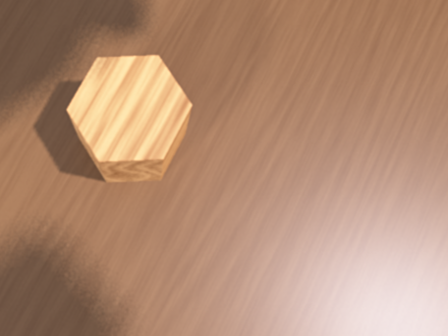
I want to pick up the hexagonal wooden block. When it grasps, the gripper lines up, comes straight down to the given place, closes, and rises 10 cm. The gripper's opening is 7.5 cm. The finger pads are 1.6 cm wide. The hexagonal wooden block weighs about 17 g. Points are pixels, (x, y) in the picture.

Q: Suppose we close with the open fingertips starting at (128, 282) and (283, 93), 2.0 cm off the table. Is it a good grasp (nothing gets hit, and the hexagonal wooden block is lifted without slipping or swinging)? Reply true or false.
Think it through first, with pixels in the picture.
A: Way in: clear.
Between the pads: nothing. They close 0.6 cm to the side of it.
Answer: false
